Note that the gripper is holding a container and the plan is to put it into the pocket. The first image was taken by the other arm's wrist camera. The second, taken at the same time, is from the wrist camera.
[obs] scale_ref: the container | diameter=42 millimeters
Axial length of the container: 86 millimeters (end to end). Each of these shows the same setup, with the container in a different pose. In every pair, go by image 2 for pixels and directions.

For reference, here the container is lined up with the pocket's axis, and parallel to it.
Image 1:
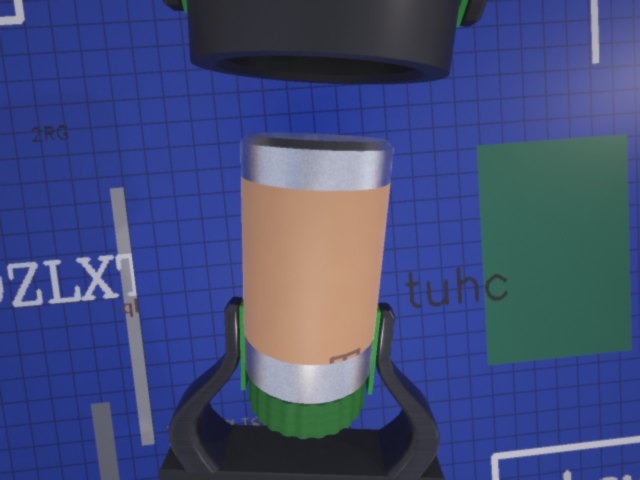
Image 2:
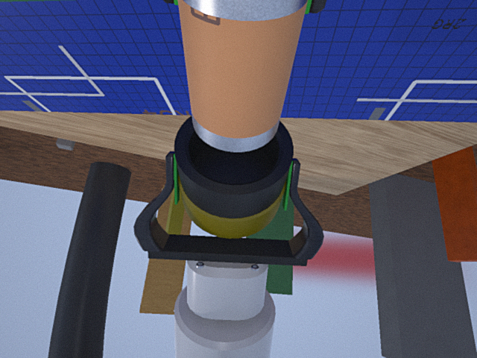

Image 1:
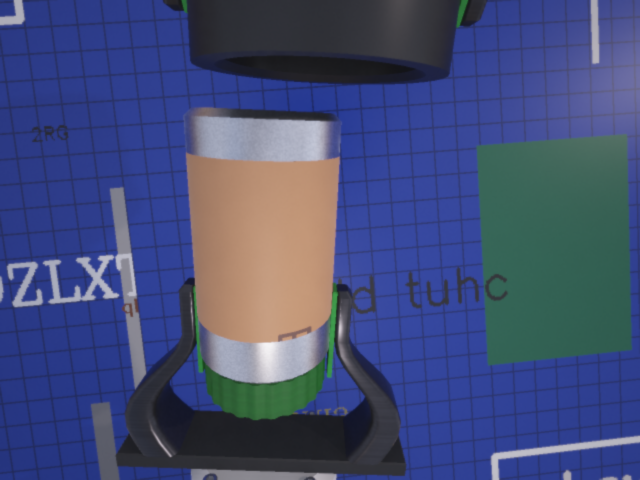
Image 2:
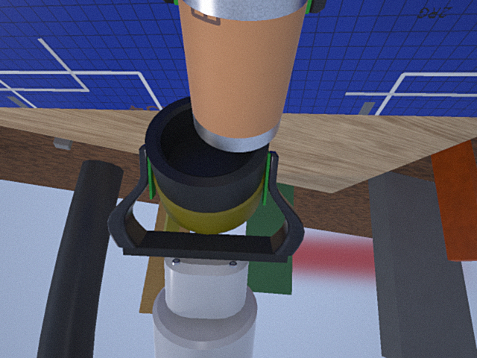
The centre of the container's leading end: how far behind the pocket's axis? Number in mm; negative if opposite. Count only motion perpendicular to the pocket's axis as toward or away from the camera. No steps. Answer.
-0.6
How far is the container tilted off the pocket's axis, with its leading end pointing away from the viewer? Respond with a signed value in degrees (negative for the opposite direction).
0
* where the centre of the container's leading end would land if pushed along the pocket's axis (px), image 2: (236, 135)
